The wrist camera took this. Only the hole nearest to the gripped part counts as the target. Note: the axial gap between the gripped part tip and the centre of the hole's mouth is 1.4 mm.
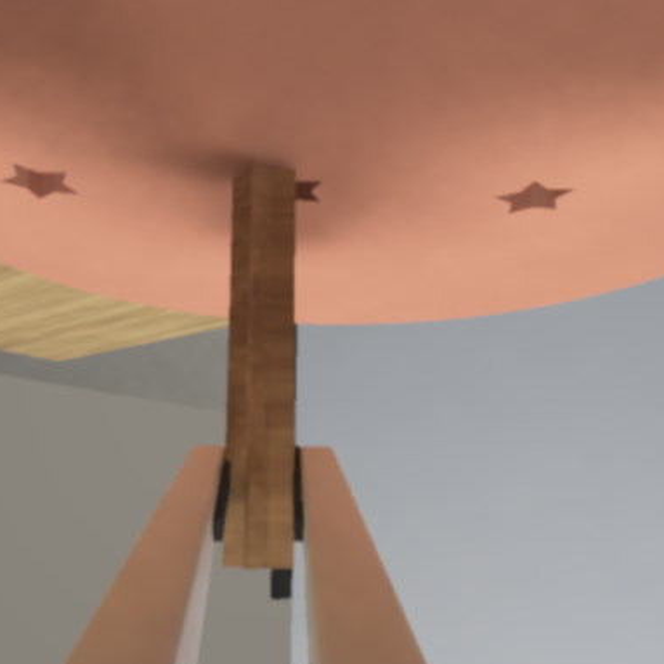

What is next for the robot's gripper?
Shift the gripped part 5 mm to the right and 9 mm away from the viewer. Then slide it straight in.
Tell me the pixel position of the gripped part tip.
(267, 177)
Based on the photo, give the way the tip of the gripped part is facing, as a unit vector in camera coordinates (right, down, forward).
[0.00, -0.97, 0.23]
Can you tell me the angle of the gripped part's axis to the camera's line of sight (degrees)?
63
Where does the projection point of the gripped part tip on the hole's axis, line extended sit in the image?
(288, 196)
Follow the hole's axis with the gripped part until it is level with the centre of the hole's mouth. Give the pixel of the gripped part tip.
(267, 172)
